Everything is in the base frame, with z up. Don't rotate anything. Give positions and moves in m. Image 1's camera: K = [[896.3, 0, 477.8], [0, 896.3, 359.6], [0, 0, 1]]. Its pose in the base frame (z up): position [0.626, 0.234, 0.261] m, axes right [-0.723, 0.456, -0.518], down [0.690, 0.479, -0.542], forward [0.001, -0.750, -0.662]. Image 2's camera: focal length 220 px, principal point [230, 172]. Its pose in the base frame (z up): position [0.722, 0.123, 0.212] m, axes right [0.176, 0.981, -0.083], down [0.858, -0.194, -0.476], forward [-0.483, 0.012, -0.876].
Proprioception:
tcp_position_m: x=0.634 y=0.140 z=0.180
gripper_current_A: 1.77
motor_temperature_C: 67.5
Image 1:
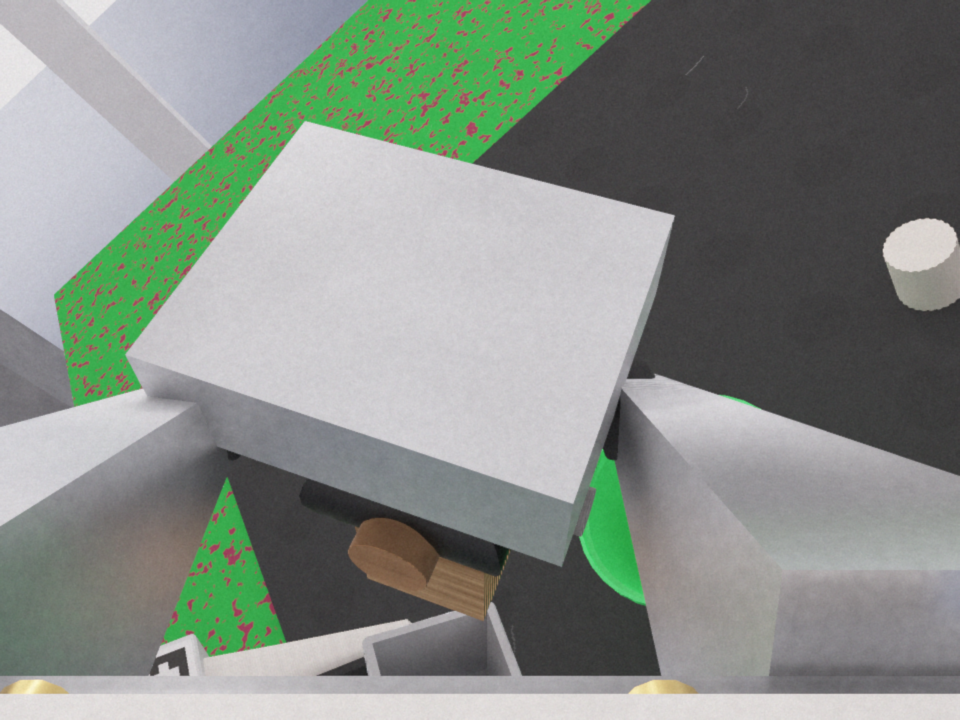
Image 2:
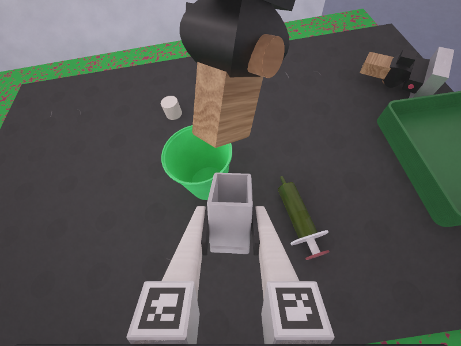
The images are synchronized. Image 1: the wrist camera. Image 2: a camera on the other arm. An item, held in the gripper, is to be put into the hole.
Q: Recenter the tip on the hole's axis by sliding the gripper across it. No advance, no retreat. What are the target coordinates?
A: x=0.637 y=0.144 z=0.181

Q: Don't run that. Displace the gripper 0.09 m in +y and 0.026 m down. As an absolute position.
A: x=0.634 y=0.230 z=0.154
